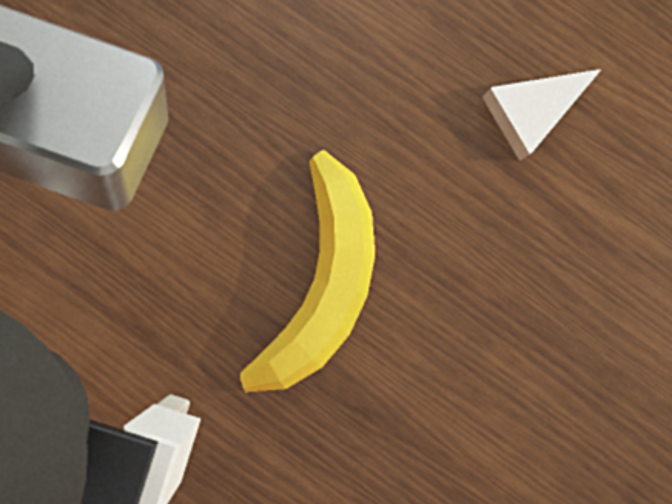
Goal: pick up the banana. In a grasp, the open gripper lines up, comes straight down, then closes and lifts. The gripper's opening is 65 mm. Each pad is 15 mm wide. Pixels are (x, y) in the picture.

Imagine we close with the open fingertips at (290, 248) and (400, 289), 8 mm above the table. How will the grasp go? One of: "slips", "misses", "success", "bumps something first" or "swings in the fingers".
success
